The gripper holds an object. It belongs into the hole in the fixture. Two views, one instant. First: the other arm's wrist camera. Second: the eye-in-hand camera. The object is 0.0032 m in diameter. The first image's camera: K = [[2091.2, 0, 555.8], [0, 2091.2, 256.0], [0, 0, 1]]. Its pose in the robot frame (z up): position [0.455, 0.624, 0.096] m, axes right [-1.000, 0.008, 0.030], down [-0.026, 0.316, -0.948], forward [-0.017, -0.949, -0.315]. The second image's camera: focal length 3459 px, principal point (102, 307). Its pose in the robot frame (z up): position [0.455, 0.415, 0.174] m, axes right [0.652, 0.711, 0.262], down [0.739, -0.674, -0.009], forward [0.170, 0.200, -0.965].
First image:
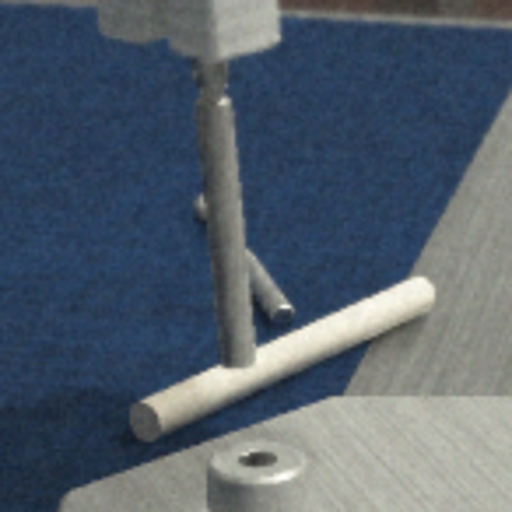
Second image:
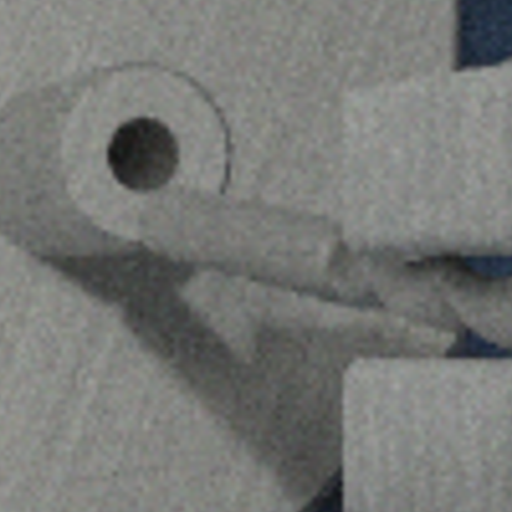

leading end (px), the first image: (239, 366)
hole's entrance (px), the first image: (257, 458)
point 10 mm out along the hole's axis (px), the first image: (255, 353)
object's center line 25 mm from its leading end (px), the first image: (211, 89)
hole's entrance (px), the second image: (144, 154)
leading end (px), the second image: (171, 221)
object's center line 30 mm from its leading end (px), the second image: (415, 279)
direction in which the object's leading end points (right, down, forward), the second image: [-0.28, -0.09, 0.96]
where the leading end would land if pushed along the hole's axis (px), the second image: (124, 227)
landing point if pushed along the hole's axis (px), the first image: (240, 445)
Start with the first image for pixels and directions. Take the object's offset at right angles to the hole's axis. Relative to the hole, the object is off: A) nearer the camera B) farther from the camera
B
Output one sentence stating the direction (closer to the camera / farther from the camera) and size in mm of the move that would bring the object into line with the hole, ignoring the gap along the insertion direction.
Move it 3.2 mm closer to the camera.
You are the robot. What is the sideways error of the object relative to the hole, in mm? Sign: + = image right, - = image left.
-1.4 mm
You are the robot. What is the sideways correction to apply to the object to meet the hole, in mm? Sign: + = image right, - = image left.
+1.4 mm
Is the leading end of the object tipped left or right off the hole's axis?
right
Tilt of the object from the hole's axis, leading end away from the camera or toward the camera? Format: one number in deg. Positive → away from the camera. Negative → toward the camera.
-4
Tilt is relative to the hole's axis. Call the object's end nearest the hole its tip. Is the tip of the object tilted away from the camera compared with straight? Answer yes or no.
no
